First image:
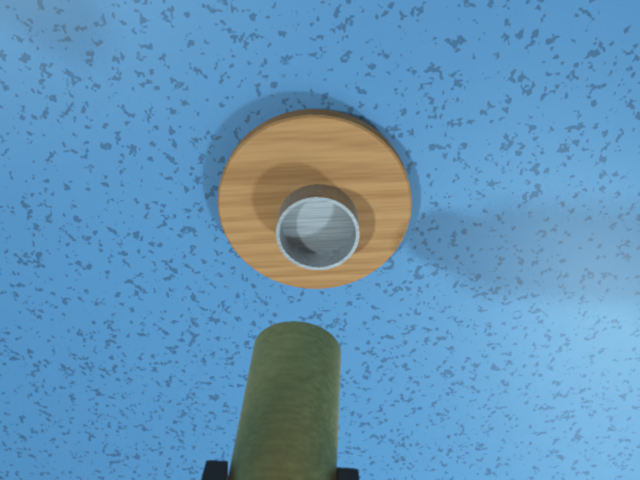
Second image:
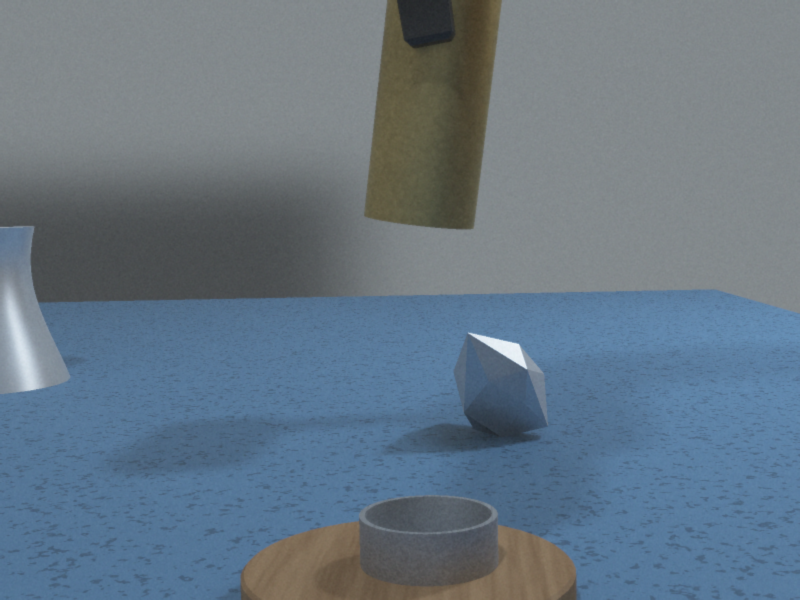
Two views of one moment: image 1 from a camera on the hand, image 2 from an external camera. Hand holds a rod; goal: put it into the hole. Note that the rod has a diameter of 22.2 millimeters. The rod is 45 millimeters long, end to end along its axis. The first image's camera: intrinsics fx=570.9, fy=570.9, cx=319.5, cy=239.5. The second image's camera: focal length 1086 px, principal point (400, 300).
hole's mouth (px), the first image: (317, 234)
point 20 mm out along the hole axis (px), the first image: (316, 266)
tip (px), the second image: (418, 221)
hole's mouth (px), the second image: (428, 513)
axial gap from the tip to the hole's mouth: 60.8 mm
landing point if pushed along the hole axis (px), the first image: (305, 234)
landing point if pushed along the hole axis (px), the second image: (424, 519)
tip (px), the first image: (297, 351)
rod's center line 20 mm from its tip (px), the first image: (289, 420)

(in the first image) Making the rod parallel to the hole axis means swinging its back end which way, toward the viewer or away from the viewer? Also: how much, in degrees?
8 degrees toward

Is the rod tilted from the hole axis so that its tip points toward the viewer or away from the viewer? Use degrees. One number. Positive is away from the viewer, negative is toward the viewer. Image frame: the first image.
-8
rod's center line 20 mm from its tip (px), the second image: (430, 121)
